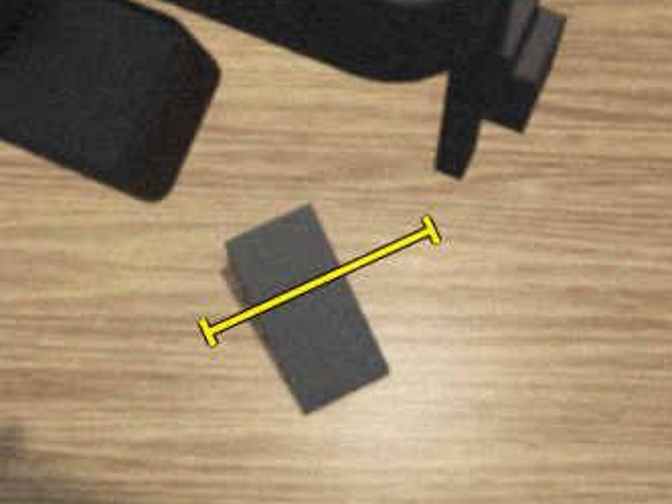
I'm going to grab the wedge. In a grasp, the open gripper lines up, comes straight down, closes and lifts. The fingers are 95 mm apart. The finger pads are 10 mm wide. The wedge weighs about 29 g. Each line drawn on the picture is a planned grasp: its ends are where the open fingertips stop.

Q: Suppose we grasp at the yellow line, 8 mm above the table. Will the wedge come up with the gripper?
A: Yes.
